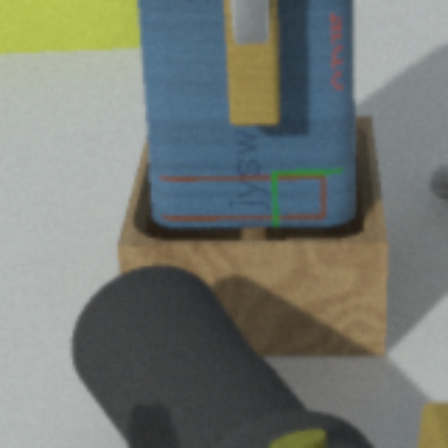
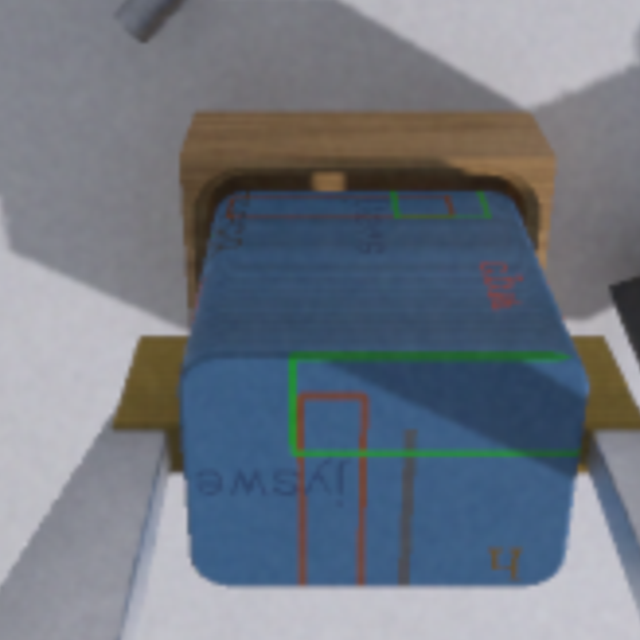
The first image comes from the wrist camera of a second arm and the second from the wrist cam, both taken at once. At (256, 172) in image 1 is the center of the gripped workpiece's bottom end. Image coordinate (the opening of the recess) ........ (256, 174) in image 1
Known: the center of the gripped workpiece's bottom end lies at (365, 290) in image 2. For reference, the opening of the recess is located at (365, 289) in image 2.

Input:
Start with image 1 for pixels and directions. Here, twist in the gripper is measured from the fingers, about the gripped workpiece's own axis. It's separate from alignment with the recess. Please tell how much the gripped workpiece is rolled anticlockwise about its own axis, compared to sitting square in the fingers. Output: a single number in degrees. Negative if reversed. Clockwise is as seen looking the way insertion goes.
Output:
0
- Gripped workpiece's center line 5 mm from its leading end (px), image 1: (255, 148)
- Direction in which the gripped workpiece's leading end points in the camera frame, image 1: [0.07, 0.87, 0.48]
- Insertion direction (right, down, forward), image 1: [0.07, 0.87, 0.48]
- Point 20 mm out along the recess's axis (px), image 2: (370, 353)
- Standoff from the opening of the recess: 0 mm
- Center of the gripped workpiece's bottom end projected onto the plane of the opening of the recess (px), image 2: (365, 289)
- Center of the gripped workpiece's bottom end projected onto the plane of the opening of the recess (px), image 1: (256, 174)
